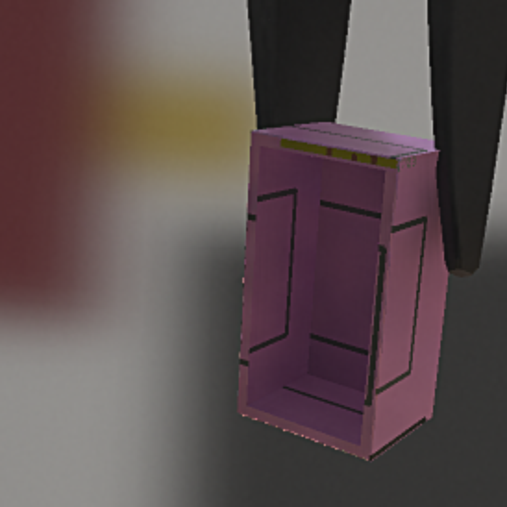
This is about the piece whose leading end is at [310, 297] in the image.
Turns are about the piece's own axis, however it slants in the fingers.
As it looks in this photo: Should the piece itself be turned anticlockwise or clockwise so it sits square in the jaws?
anticlockwise
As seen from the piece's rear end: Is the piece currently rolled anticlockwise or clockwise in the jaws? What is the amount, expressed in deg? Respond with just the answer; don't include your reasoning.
anticlockwise, 25°
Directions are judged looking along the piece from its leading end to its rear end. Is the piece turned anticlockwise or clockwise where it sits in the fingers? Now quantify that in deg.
clockwise, 25°
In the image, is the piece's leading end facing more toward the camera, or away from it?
toward
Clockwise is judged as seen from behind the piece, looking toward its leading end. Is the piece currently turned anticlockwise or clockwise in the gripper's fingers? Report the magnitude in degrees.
anticlockwise, 25°
